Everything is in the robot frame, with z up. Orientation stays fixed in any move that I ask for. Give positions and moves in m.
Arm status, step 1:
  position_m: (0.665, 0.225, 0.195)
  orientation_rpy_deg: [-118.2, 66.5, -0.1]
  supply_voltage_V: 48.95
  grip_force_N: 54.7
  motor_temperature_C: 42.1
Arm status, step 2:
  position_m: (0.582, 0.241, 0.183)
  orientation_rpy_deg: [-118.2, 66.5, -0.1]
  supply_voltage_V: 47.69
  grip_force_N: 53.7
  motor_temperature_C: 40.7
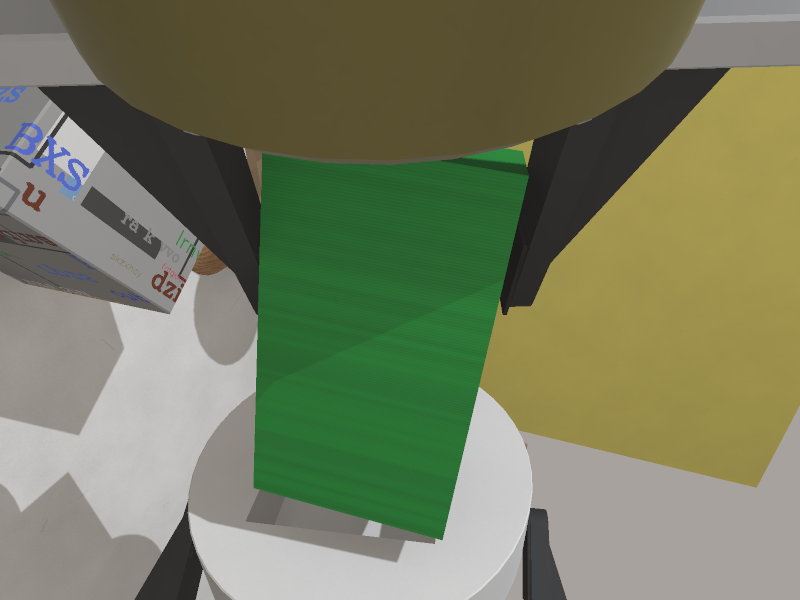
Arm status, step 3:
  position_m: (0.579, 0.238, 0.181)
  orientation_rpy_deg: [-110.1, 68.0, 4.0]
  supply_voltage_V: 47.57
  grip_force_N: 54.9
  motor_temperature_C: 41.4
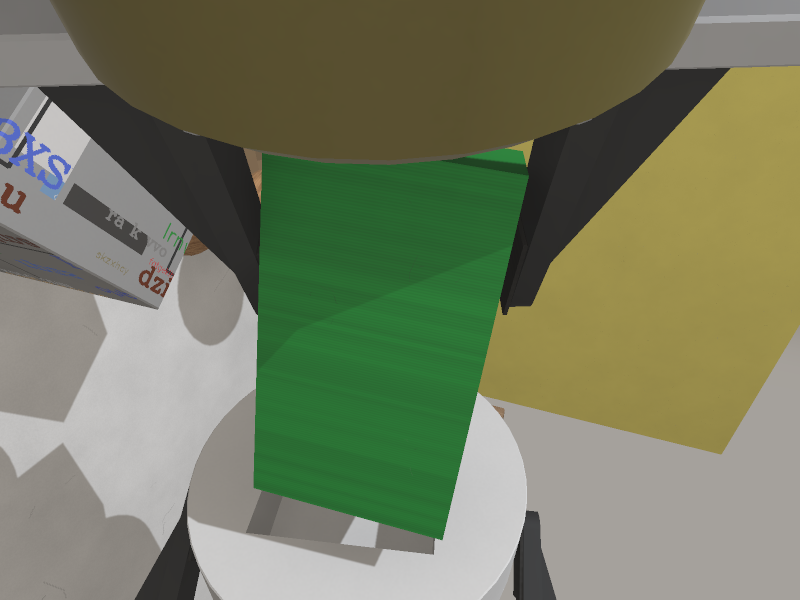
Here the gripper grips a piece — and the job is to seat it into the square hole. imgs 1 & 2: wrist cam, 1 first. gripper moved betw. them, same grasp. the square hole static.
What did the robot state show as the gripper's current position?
(0.579, 0.238, 0.181)

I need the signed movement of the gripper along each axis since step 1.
(-0.086, 0.013, -0.014)
